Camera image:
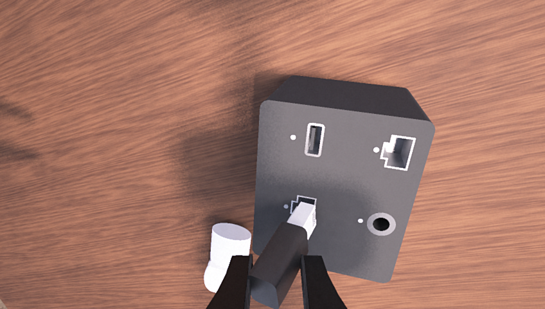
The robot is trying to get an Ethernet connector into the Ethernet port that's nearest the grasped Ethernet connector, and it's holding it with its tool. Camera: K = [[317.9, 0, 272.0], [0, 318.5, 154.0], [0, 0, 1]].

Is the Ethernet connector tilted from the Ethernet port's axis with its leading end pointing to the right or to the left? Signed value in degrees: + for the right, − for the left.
+12
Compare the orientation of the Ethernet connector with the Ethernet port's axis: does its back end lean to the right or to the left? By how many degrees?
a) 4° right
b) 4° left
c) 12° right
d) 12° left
d
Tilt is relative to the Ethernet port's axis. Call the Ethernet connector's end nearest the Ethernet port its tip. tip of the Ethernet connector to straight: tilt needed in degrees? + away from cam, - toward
+13°
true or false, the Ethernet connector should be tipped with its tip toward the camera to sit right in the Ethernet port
false
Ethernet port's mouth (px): [305, 209]
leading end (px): [308, 213]
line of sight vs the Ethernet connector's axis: 48°
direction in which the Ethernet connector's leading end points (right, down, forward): [0.46, -0.52, 0.72]
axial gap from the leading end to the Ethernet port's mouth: 2 mm
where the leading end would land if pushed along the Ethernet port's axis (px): [309, 210]
